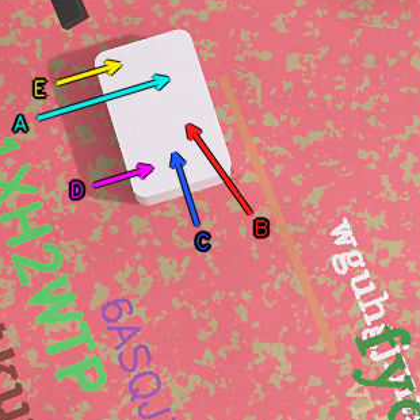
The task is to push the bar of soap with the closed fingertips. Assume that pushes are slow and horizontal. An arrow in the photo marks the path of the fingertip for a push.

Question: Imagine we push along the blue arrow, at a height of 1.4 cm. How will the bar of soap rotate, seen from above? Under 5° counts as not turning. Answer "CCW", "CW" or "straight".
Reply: straight

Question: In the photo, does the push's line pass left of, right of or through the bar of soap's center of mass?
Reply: Through it

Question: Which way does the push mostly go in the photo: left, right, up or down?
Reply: up

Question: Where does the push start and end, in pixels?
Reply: From [196, 224] to [174, 154]
